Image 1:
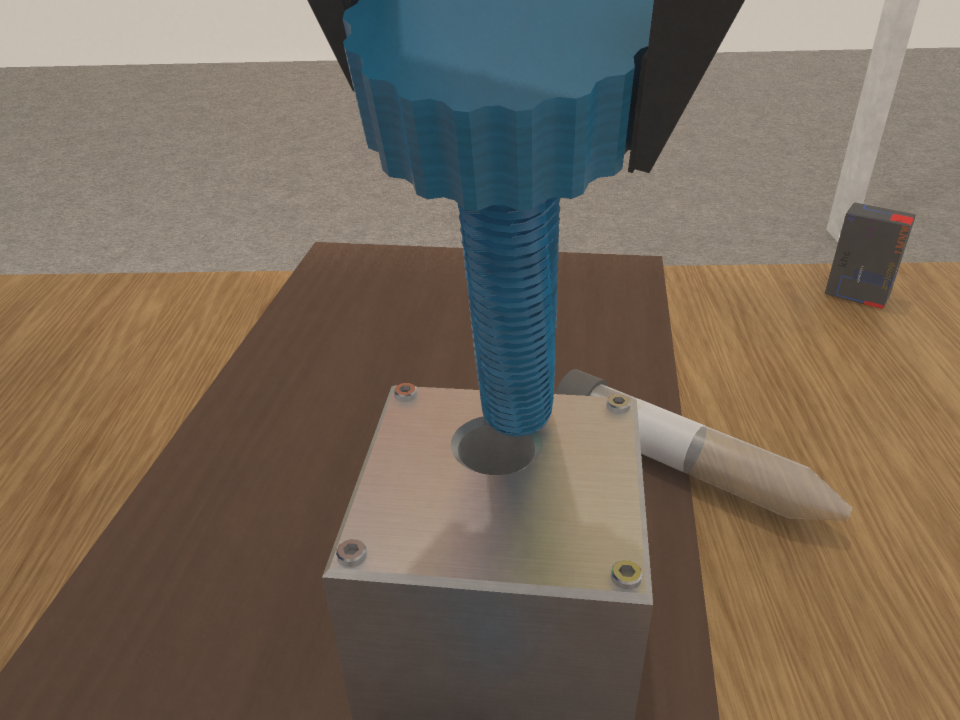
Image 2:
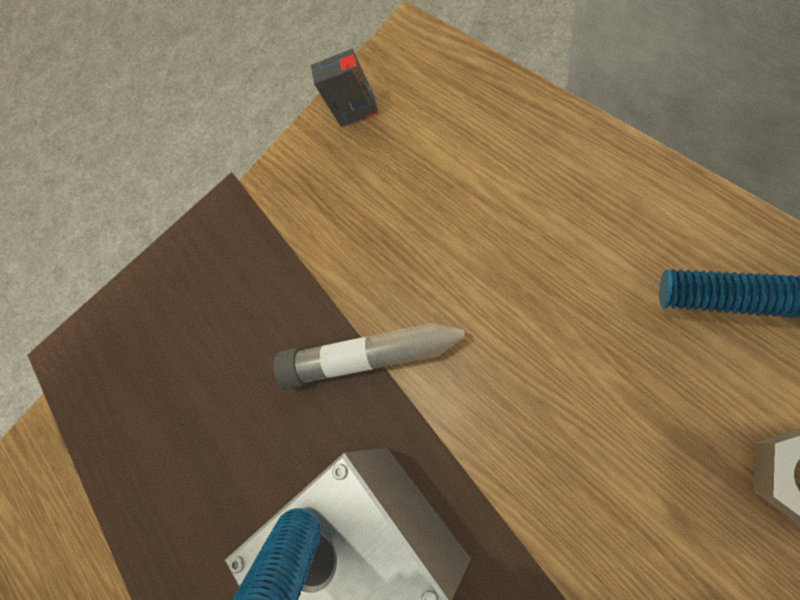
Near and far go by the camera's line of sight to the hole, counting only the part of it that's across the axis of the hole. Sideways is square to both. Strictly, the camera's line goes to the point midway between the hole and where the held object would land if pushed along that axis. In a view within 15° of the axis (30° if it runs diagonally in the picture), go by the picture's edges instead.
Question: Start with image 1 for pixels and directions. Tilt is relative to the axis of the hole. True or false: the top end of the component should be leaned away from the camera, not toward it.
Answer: True
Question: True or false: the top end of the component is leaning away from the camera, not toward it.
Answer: False
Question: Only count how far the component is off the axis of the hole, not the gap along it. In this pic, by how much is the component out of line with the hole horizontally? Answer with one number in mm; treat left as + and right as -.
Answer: -5.7 mm
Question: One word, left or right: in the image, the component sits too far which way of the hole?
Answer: right
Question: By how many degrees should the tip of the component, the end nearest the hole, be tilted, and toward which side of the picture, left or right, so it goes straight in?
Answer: 2° to the left
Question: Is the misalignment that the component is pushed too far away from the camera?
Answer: Yes
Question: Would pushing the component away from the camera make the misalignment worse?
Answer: Yes
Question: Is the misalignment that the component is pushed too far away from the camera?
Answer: Yes
